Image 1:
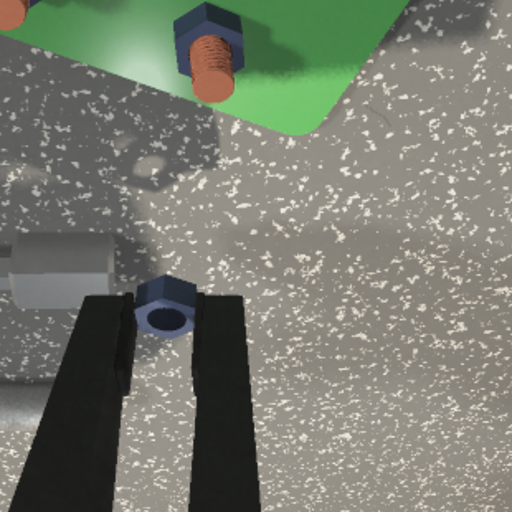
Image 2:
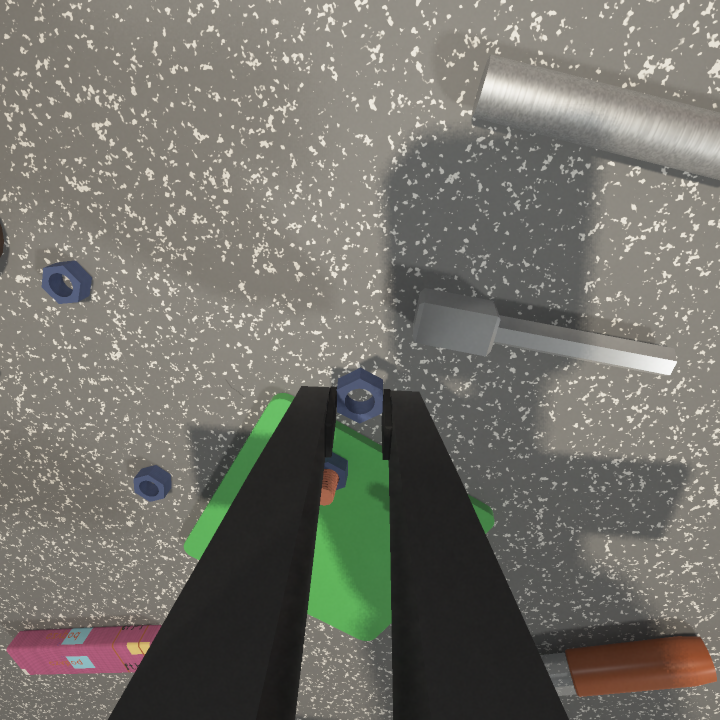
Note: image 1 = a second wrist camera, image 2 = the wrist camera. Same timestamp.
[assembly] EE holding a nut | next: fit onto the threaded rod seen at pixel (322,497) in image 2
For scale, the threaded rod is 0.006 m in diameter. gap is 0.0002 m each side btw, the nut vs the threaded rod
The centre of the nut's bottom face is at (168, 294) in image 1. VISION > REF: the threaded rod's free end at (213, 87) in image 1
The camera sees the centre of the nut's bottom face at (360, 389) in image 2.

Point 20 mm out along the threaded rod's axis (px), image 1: (224, 190)
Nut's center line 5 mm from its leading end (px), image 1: (166, 319)
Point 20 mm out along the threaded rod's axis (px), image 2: (305, 559)
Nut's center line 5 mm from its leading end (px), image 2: (359, 401)
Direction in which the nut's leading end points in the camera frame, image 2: [0.02, -0.45, 0.89]
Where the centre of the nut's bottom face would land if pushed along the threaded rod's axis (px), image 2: (363, 377)
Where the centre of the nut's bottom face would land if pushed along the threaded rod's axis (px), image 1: (168, 270)
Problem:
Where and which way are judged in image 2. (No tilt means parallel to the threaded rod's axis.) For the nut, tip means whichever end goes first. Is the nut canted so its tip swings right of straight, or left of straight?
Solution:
Left
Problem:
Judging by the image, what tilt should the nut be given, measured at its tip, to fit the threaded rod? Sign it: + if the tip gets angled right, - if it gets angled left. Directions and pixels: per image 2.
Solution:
6°
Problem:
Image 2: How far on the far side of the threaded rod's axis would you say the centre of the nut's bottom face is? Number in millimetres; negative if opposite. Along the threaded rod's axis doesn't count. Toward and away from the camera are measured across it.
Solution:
-38
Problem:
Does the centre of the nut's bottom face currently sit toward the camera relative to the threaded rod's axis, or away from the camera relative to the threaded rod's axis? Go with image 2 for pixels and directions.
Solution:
Toward
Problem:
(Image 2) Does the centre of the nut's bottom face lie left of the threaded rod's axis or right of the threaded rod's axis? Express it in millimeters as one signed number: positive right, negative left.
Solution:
2
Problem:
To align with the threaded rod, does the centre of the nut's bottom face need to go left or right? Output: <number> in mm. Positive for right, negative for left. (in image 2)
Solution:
-2
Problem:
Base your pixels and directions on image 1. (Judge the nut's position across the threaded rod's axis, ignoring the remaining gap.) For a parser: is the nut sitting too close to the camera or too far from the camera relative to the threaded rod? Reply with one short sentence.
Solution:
It is too far from the camera.
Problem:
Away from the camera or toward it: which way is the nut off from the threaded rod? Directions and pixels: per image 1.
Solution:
away
